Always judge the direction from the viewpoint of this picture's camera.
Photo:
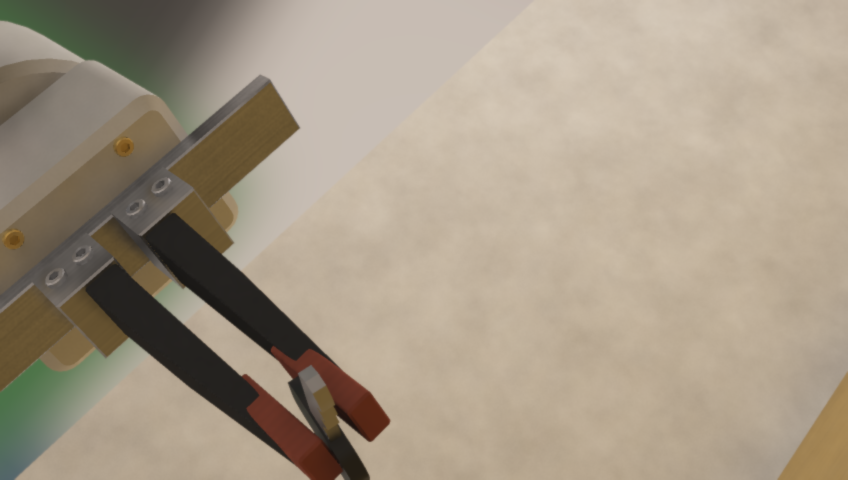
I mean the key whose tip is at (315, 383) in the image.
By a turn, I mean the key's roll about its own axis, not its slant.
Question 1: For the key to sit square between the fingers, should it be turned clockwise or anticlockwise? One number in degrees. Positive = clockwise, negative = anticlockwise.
-12.0

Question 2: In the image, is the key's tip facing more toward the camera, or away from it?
Toward

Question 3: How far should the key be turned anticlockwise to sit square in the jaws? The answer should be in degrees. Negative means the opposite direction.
12.0
